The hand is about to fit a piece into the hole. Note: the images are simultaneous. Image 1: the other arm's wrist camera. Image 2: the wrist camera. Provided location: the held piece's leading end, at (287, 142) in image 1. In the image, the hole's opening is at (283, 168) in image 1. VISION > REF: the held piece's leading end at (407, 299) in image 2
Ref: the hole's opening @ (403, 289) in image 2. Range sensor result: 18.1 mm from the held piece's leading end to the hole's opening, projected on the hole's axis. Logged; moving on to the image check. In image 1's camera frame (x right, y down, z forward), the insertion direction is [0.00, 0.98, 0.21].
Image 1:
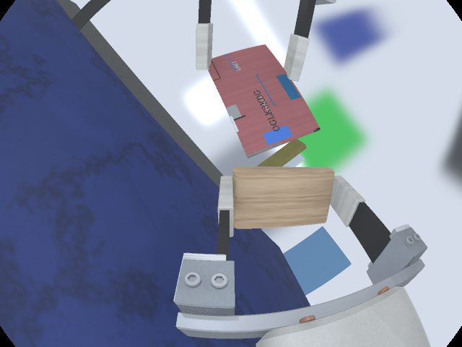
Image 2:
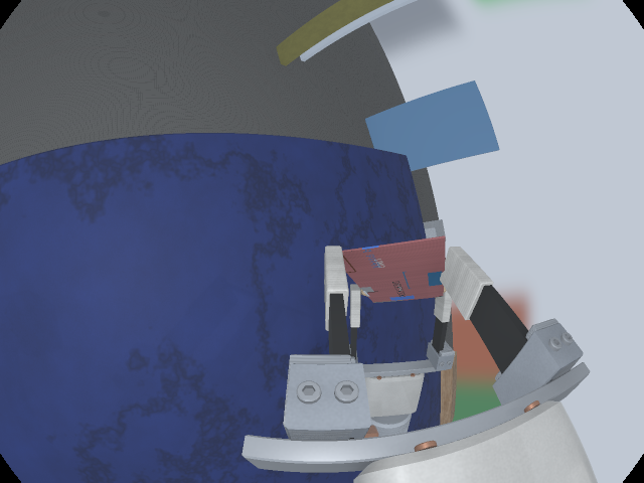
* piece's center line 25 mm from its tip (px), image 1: (270, 109)
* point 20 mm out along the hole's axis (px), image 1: (285, 139)
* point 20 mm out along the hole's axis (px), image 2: (410, 289)
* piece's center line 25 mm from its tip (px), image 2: (403, 289)
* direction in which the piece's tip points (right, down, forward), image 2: [0.43, 0.49, 0.76]
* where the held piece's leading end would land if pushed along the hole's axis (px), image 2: (402, 298)
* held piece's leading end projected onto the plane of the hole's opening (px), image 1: (285, 171)
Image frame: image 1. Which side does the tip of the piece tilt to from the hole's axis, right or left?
right
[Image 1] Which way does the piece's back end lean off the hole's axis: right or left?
left
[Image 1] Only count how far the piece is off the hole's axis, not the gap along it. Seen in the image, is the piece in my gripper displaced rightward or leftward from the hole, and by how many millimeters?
Rightward, 1.3 mm
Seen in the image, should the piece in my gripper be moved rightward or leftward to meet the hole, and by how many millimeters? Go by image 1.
Leftward, 1.3 mm
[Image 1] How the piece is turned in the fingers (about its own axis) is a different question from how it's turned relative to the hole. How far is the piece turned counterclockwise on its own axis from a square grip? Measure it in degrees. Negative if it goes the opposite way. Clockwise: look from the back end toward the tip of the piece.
-6
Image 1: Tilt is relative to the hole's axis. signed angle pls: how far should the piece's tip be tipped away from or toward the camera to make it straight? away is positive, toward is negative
+13°
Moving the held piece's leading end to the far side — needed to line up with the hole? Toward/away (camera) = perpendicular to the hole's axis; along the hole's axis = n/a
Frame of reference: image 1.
yes
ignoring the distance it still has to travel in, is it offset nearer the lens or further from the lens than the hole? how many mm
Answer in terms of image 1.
nearer the lens, 7.7 mm
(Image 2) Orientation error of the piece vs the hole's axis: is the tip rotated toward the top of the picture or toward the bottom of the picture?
down
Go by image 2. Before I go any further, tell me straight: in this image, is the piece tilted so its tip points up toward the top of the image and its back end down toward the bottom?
No
